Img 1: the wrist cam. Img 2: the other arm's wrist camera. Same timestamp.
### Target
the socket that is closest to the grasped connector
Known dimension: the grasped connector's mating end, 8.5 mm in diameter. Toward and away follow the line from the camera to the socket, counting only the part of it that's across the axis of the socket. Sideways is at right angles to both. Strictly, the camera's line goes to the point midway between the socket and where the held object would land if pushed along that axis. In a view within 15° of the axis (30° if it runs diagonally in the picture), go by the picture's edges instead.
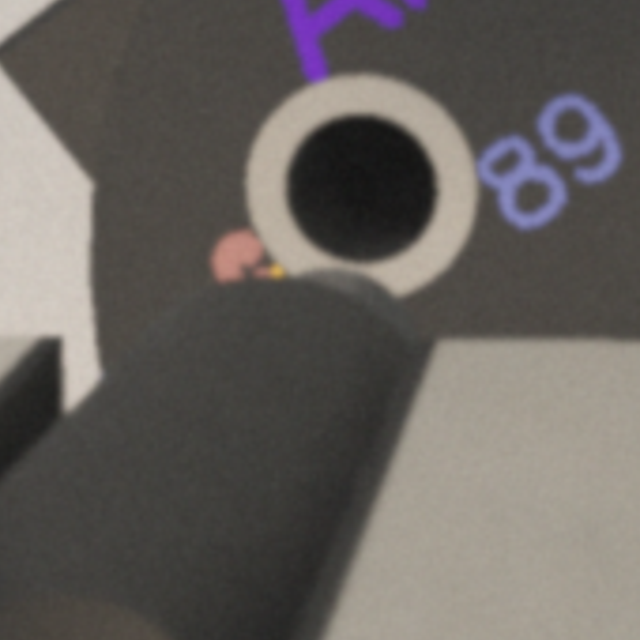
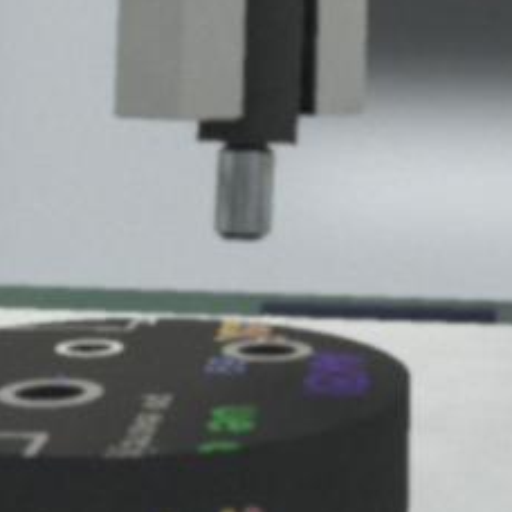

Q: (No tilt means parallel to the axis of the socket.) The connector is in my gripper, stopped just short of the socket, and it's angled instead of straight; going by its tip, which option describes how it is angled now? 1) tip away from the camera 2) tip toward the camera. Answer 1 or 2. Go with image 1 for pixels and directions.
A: 2

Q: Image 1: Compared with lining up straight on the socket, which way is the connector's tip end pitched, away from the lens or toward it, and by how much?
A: Toward the lens, 3°

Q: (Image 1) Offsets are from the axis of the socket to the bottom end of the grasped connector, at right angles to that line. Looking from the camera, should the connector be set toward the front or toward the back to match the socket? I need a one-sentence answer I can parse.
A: It should be set toward the front.

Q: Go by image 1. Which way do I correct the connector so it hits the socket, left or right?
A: left

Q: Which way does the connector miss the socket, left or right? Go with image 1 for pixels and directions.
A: right

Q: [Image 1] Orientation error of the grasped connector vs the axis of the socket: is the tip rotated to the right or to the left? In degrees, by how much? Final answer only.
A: right, 2°

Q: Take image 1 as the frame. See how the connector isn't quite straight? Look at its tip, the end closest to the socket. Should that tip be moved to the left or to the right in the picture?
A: Left
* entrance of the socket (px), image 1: (361, 188)
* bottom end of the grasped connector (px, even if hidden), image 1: (340, 341)
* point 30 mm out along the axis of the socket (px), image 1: (268, 334)
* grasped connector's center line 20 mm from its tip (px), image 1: (244, 482)
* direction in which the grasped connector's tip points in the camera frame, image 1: [0.09, -0.18, 0.98]
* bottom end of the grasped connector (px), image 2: (242, 239)
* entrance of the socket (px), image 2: (267, 350)
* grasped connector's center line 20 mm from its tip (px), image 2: (248, 102)
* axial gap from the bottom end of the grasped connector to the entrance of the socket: 15.4 mm
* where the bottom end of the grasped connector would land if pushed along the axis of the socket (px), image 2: (239, 347)
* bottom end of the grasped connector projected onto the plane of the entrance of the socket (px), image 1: (380, 265)

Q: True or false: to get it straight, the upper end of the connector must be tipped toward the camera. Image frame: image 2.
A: True

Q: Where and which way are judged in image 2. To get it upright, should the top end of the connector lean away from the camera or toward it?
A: toward
